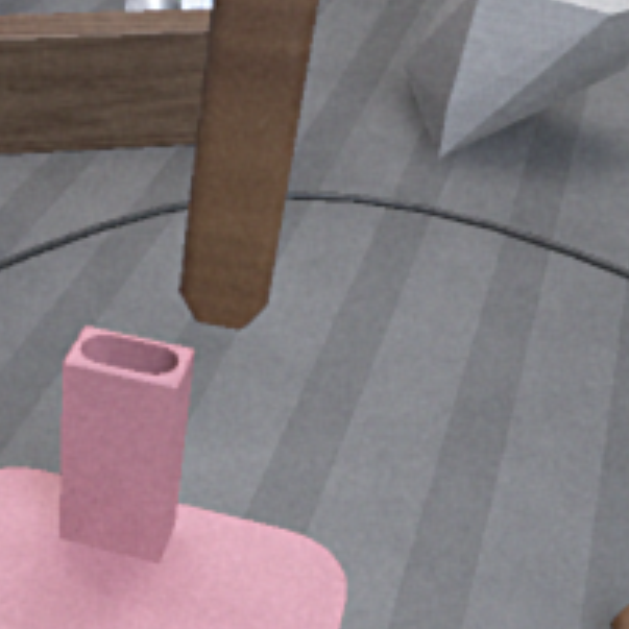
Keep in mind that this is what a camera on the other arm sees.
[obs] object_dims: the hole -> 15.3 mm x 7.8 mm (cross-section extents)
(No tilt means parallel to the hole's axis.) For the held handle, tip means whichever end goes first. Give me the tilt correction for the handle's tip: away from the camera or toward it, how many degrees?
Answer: Away from the camera, 4°

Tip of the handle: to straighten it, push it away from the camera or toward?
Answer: Away

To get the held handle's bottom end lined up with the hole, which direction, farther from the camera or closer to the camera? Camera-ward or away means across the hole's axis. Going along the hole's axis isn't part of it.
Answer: Farther

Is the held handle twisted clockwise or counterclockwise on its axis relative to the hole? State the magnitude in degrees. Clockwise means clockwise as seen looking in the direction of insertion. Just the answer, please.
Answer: 3° counterclockwise

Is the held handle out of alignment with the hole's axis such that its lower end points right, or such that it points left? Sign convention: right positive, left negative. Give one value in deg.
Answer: -1
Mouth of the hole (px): (129, 354)
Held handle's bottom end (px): (219, 320)
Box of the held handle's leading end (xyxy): [193, 312, 246, 329]
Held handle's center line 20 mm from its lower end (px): (238, 188)
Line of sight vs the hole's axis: 55°
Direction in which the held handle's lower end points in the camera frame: [-0.05, 0.77, 0.64]

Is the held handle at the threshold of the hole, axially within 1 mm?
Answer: No
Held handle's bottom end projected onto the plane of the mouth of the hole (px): (213, 375)
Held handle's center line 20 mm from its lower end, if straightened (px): (236, 192)
